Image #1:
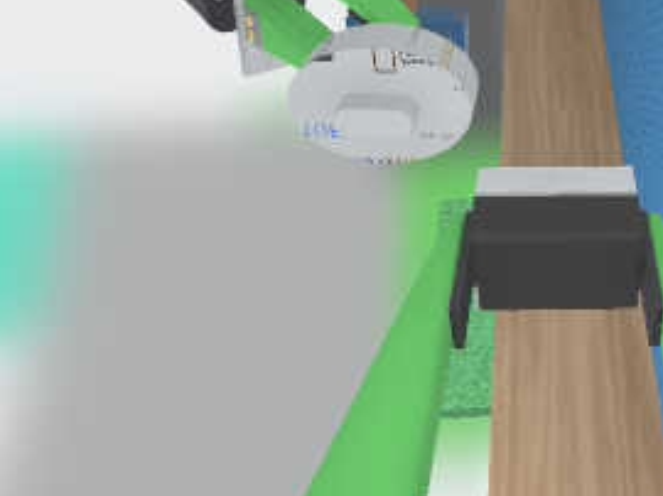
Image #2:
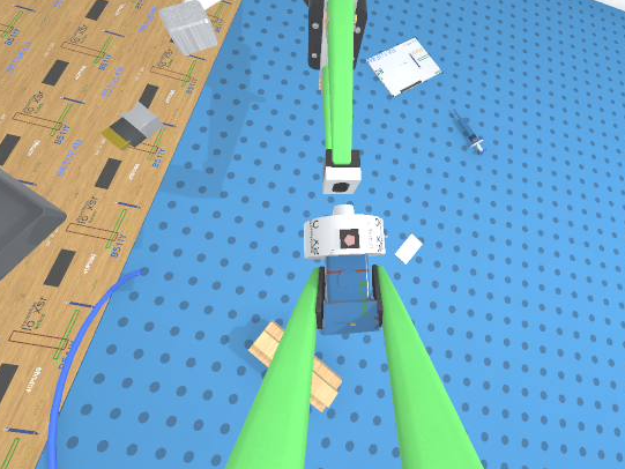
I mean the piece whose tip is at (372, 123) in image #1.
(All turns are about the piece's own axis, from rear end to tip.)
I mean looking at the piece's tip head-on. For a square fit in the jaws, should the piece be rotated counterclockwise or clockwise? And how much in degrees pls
clockwise, 6 degrees
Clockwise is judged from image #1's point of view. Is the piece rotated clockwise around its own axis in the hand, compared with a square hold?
no
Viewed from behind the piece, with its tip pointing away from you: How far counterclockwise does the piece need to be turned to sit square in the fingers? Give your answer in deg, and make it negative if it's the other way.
6
